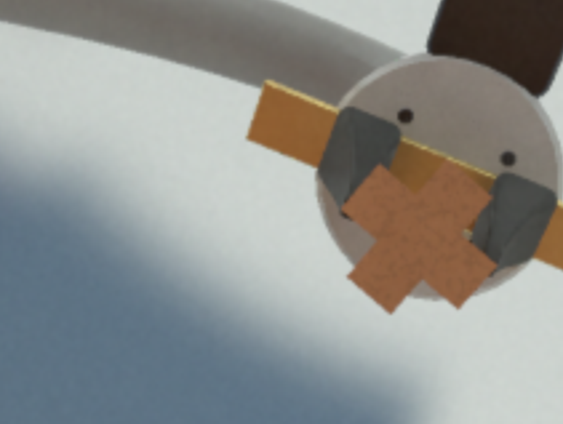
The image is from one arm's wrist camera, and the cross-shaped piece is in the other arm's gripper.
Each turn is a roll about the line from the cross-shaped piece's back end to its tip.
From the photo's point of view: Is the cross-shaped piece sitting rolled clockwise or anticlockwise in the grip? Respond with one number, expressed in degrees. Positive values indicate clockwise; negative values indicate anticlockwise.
18
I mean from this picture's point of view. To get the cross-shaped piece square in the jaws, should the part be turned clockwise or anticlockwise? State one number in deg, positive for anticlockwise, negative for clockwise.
18
